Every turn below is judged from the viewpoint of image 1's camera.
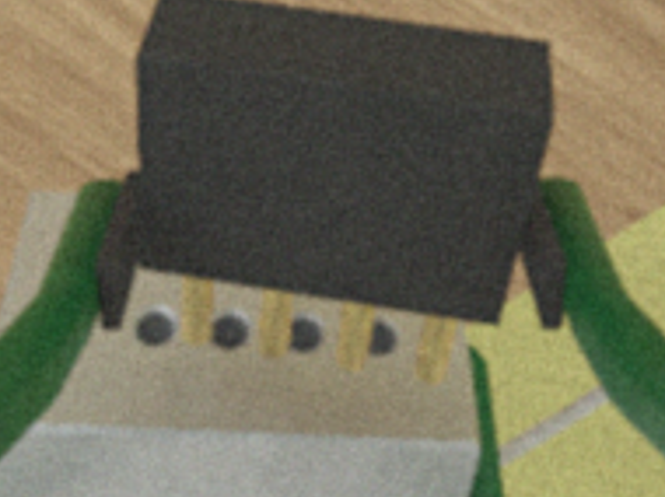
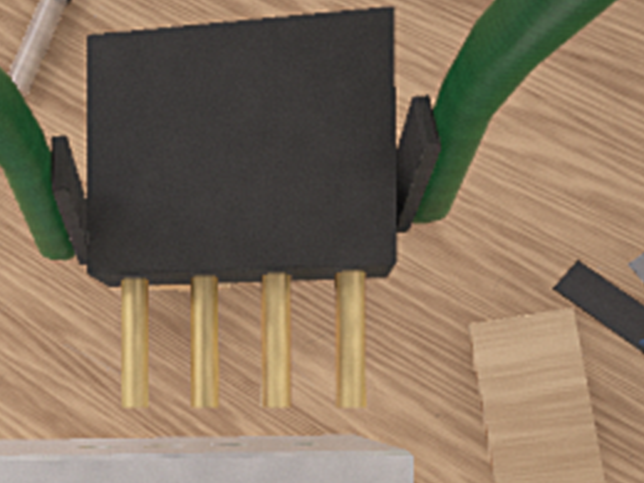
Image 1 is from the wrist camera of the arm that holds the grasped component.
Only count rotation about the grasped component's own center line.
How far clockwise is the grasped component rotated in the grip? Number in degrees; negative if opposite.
7
